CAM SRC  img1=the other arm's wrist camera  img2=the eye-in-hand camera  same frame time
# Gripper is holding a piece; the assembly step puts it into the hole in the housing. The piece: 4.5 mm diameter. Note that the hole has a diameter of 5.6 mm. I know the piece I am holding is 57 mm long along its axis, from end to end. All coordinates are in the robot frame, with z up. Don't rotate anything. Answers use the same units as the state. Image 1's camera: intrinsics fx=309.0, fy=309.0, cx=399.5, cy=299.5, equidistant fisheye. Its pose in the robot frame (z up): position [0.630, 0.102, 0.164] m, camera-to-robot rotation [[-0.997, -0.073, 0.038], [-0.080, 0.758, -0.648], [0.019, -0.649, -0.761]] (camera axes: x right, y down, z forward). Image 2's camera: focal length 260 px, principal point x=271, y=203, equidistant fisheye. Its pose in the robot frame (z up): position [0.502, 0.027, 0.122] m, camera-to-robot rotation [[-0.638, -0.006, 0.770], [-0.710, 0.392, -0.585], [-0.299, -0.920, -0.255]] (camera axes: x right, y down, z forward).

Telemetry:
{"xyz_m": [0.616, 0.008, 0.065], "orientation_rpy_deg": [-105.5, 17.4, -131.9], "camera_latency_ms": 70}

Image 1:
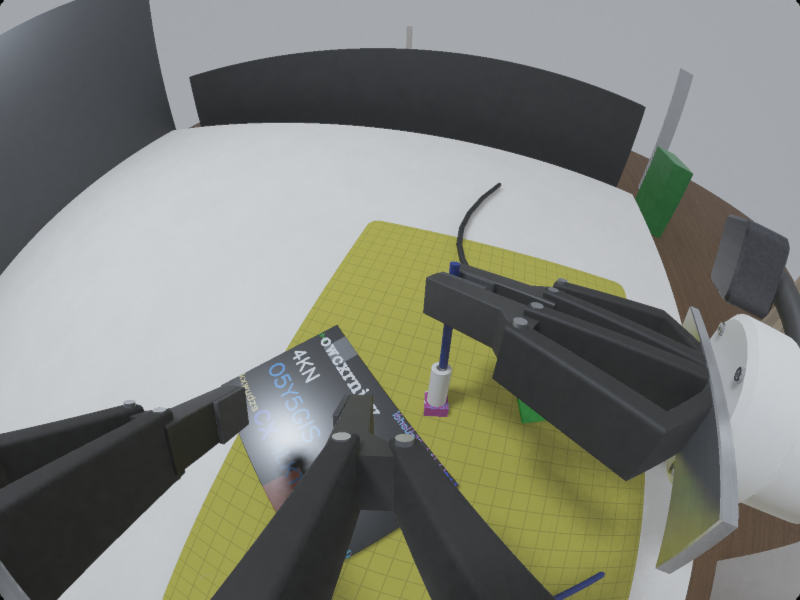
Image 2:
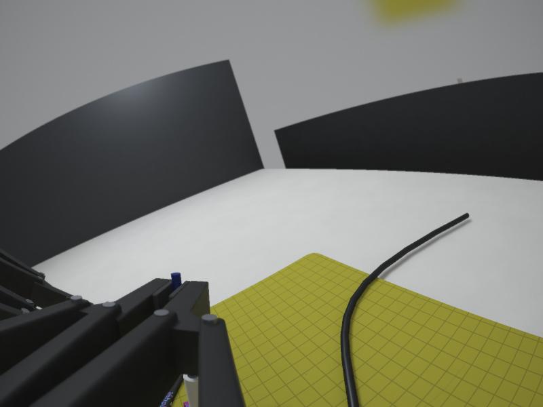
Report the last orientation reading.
[-105.5, 17.4, -131.9]
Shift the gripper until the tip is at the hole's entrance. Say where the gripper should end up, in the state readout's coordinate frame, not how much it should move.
[0.616, 0.008, 0.065]
